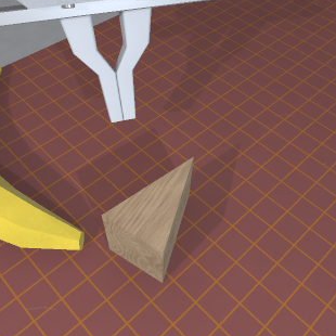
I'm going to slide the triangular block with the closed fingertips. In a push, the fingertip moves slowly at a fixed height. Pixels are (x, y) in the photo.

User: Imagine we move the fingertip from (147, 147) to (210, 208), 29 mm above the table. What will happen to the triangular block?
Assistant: It slides, and turns clockwise by about 55° (seen from above).
